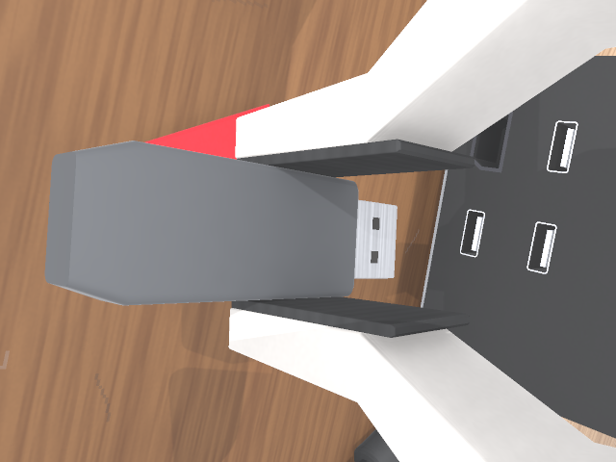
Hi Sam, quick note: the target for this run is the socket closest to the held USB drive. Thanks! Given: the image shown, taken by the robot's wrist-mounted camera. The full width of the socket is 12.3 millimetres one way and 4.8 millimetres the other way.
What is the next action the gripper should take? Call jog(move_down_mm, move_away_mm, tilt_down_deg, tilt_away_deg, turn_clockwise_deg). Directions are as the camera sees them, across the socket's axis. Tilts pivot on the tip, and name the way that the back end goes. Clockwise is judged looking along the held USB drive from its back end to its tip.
jog(1.3, 0.3, 2, -2, 10)
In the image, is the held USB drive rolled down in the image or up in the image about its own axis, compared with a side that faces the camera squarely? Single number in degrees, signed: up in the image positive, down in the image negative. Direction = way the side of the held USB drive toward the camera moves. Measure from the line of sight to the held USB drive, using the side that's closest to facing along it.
2
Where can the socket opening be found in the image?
[541, 247]
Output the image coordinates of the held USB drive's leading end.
[385, 241]
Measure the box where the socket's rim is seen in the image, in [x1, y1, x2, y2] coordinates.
[527, 222, 555, 273]
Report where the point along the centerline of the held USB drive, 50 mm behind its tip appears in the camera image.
[97, 221]
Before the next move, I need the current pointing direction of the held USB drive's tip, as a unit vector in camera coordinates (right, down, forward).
[0.70, 0.06, 0.71]
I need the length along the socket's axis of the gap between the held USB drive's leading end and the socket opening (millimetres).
70.5 mm
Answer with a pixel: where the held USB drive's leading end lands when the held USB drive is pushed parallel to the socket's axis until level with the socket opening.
[542, 242]
